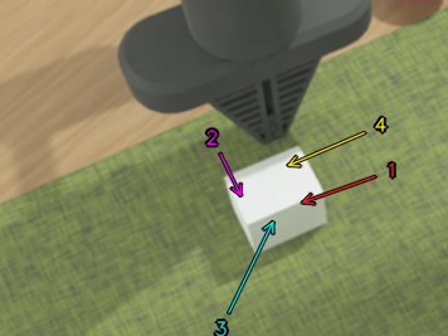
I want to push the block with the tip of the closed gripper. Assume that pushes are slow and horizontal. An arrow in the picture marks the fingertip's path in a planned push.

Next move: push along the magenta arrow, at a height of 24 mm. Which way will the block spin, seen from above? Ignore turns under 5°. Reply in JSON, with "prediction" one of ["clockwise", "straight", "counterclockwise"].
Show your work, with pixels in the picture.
The push goes from (220, 153) to (240, 195).
In the picture, it goes mostly down.
The center of mass is at (277, 200).
The push's line passes left of the center of mass.
Pushing down, left of the center of mass, turns it counterclockwise.
Answer: {"prediction": "counterclockwise"}
